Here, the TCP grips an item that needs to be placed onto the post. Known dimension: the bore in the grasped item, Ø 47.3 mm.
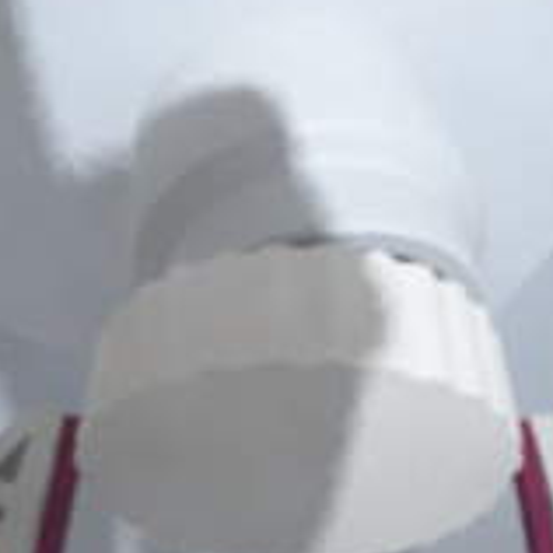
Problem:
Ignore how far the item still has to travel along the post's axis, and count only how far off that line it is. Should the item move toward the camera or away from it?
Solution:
away
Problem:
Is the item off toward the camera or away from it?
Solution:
toward
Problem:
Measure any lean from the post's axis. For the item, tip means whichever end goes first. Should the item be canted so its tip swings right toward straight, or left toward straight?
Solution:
Left
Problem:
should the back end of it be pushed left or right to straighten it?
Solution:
right
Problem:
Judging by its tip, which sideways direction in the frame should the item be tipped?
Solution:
Left
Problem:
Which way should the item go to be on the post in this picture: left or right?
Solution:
right
